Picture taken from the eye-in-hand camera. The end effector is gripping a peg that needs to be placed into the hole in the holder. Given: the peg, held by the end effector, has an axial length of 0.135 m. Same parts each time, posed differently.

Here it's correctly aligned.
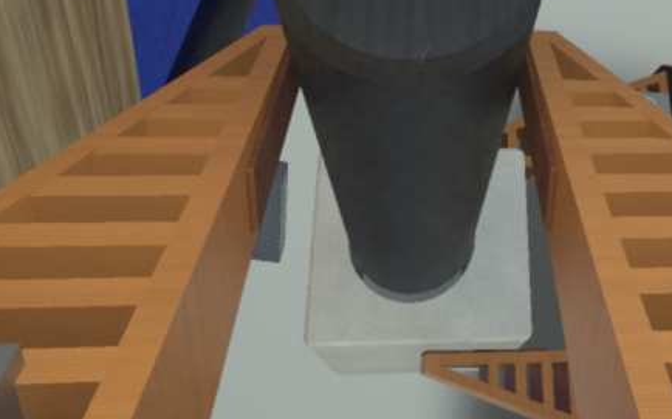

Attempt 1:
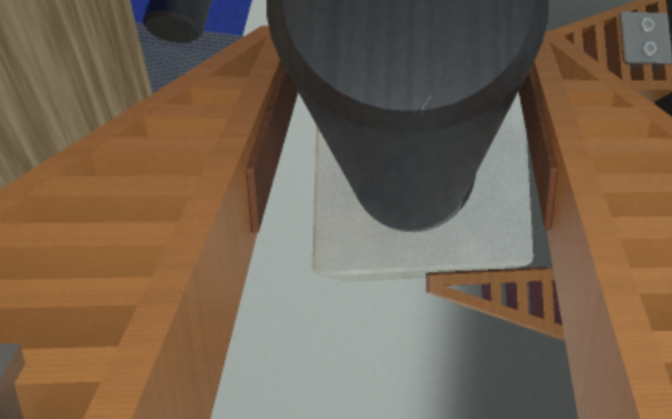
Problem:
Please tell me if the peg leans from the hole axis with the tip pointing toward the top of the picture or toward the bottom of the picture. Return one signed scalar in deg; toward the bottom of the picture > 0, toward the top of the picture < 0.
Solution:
0

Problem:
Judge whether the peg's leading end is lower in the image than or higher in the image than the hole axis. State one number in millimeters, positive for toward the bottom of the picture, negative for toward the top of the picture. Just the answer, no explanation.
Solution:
+0.6

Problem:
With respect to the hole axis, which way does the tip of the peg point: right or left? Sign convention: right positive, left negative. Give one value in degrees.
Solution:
0

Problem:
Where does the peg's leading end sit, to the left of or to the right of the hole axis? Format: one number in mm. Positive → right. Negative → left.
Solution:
-0.7

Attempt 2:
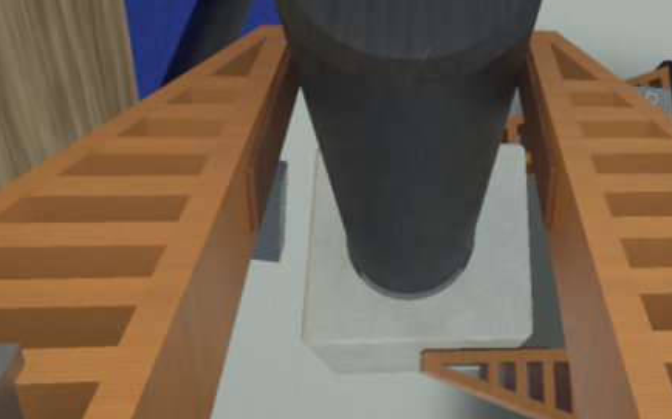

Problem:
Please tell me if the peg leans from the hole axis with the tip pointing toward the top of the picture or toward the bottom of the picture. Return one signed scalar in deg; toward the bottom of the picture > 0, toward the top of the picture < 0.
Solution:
0

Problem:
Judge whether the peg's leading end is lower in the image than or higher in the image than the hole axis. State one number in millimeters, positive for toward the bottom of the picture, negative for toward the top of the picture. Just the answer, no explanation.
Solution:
0.0

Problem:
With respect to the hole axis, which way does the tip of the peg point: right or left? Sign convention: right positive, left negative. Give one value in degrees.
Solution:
0

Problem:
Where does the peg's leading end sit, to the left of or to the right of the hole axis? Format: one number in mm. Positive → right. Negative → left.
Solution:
0.0

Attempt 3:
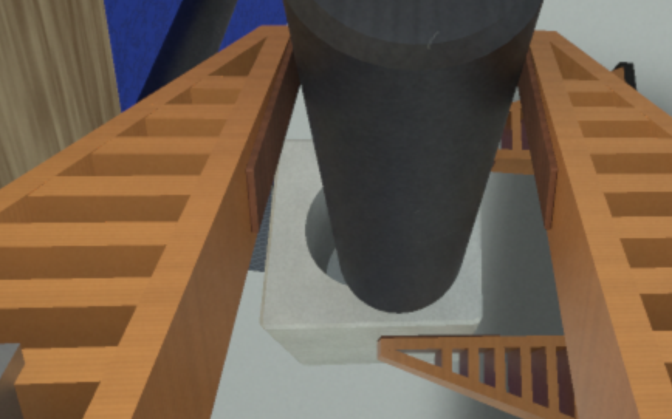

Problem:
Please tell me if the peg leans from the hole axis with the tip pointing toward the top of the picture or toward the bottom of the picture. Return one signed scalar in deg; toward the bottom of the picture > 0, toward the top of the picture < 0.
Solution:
+2

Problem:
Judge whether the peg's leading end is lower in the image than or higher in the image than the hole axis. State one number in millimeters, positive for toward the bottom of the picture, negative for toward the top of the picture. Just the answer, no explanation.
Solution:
+9.6

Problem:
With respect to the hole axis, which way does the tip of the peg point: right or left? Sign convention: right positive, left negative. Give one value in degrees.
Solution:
-1

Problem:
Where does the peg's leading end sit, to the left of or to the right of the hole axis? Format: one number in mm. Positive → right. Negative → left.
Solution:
+9.9

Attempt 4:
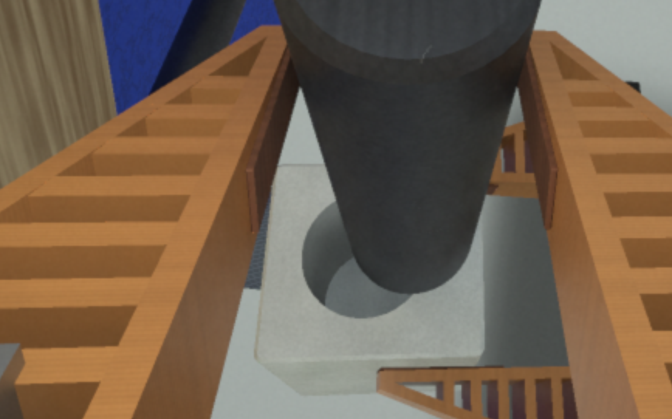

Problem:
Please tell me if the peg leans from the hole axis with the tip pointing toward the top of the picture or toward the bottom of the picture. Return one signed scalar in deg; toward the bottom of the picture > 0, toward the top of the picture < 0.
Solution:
-2

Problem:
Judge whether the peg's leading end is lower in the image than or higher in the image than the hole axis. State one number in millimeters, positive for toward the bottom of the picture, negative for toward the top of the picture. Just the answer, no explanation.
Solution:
-3.4

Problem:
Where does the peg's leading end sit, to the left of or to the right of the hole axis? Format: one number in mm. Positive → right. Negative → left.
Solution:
+11.9

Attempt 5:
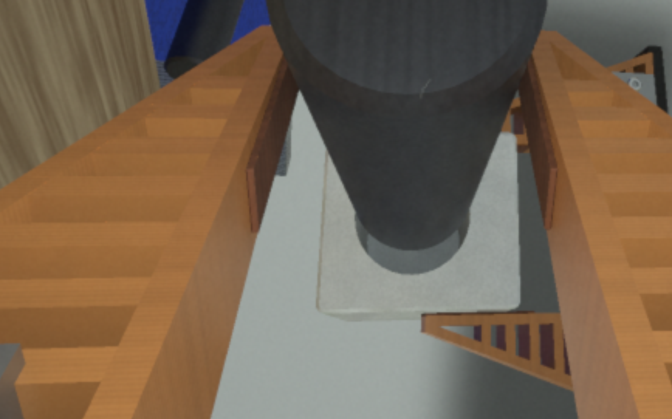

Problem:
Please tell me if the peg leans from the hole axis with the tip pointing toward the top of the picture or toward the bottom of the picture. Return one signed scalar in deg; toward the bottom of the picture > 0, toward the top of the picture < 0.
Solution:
0

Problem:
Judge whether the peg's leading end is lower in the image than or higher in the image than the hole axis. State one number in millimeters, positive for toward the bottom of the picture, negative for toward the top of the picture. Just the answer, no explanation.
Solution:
-3.0

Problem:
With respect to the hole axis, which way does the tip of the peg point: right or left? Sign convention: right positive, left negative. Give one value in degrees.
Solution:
0

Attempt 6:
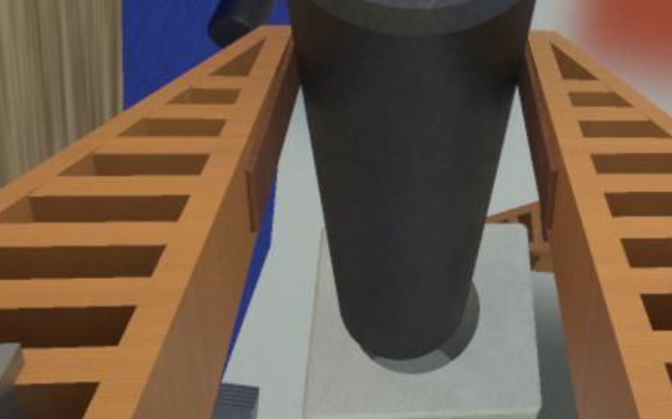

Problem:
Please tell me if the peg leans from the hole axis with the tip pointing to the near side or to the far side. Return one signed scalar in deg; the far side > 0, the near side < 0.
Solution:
+6

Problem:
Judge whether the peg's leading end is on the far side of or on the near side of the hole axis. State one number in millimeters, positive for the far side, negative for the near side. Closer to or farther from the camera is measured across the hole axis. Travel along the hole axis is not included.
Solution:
-1.5

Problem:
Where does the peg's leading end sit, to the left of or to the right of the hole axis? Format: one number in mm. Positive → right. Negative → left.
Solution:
-3.2

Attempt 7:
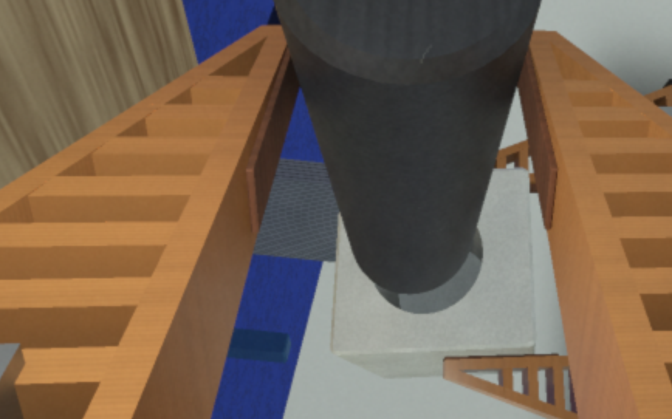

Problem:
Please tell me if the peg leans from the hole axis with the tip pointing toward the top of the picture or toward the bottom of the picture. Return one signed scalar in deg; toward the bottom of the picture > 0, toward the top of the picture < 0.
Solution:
0

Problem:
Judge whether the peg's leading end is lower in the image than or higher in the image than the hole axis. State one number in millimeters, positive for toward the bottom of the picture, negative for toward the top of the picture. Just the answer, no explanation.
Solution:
+0.4

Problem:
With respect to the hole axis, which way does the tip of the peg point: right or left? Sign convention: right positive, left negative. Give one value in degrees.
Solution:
-7

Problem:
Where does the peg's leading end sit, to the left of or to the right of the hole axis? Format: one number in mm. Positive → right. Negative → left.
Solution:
-0.5
